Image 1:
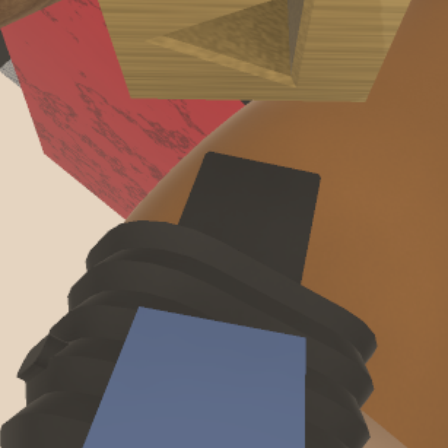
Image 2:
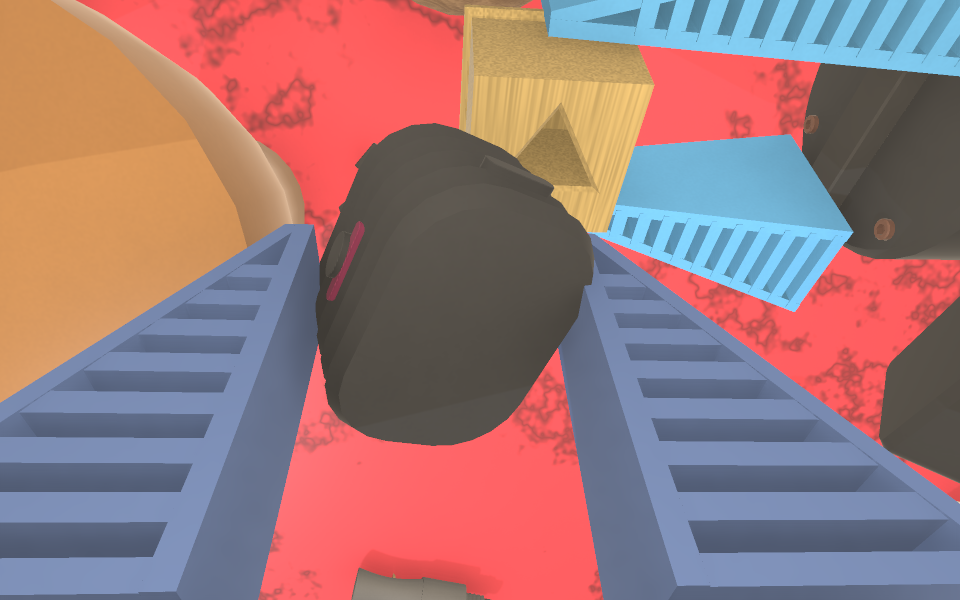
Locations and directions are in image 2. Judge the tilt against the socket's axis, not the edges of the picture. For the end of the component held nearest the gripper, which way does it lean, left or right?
right

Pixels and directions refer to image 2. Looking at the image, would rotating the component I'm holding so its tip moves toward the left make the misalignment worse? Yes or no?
Yes

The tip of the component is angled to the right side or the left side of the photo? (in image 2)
It is angled to the left side.

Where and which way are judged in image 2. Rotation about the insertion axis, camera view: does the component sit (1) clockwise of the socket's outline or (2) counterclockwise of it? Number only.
1

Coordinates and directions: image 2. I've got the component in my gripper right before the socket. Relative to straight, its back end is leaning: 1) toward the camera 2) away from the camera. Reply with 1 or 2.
1

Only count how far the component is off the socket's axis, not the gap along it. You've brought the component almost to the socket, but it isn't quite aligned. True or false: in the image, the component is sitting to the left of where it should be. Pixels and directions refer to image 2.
True

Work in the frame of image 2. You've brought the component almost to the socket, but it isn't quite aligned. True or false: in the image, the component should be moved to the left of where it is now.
False

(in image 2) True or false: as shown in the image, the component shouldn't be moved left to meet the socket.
True
